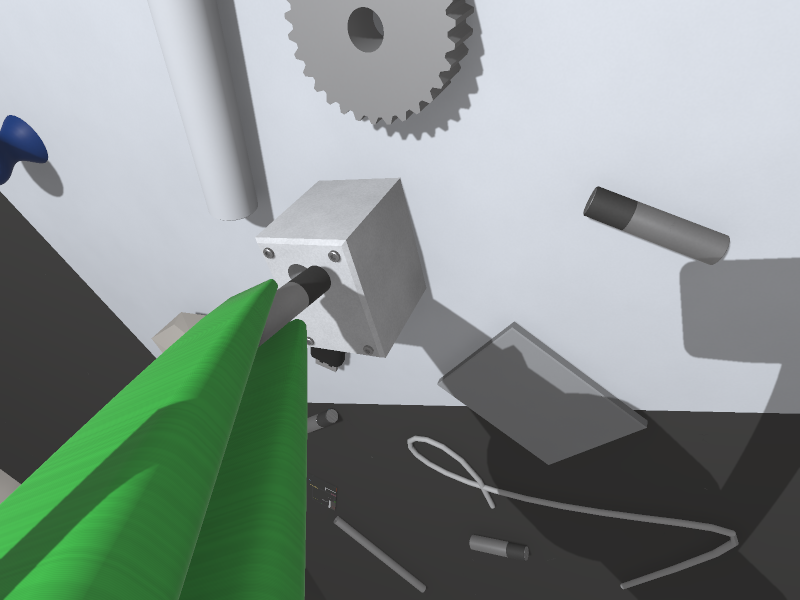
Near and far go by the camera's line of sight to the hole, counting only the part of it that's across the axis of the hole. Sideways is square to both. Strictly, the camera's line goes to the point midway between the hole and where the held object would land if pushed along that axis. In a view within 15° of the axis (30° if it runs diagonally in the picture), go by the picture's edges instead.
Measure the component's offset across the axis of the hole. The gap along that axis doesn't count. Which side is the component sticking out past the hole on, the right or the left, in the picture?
right
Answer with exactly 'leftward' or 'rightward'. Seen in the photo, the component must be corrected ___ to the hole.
leftward
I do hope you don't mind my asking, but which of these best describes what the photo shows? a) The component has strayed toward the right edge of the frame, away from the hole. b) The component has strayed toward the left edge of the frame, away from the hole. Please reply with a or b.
a
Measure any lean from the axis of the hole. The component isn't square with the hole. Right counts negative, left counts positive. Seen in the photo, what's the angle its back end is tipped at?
8°
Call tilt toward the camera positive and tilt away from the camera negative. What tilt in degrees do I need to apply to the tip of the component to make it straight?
+7°
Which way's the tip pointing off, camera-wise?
Away from the camera.
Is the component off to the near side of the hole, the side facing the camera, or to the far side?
near
